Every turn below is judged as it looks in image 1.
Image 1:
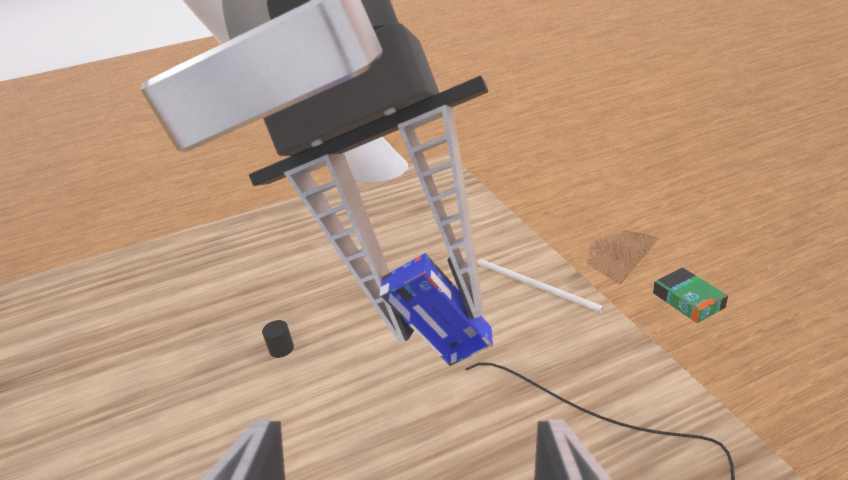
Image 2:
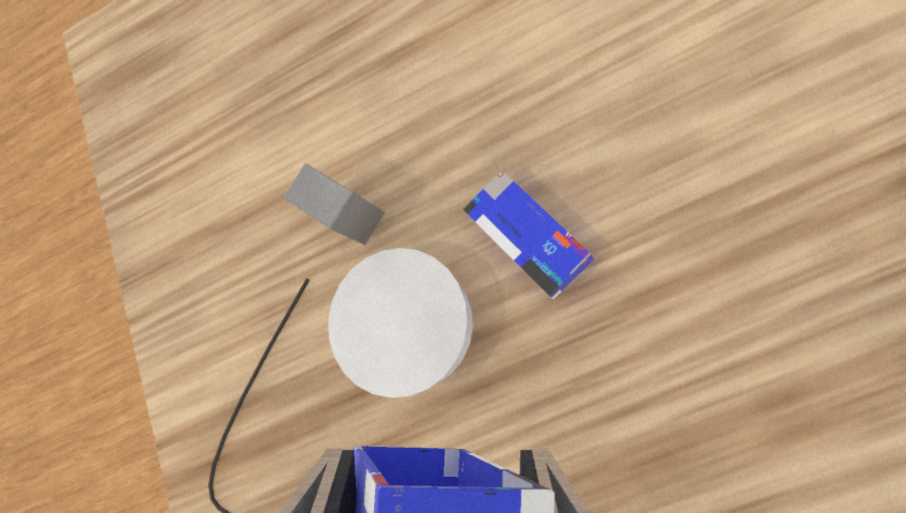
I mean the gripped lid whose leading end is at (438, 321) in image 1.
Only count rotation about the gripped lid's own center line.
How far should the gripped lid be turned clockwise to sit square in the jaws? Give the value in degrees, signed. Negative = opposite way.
12
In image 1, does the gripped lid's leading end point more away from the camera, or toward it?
toward
